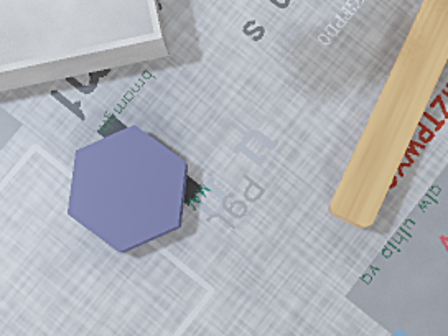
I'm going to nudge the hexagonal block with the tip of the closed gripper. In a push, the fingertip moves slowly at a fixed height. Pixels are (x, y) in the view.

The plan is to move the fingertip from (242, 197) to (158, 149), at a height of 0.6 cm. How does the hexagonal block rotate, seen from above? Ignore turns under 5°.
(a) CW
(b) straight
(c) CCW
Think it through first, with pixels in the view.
In the view, it goes mostly left.
The center of mass is at (128, 189).
The push's line passes above the center of mass.
Pushing left, above the center of mass, turns it counterclockwise.
Answer: c
